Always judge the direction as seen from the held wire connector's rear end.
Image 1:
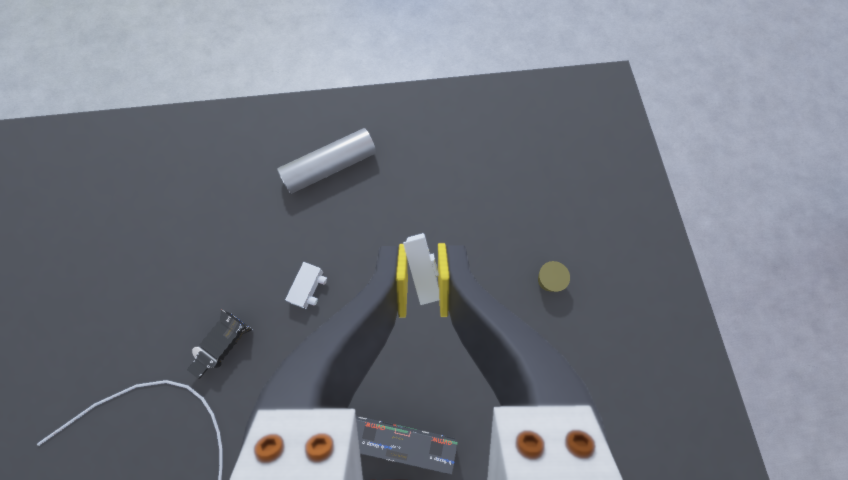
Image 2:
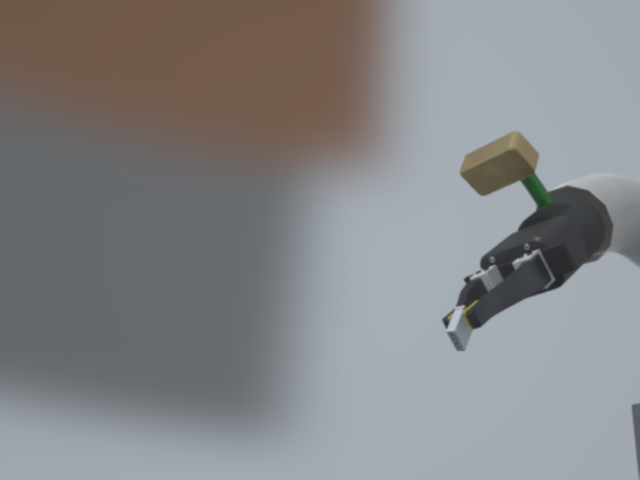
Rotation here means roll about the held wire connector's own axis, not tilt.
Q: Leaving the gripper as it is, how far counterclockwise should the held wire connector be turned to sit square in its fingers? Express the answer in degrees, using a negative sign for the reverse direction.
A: -15
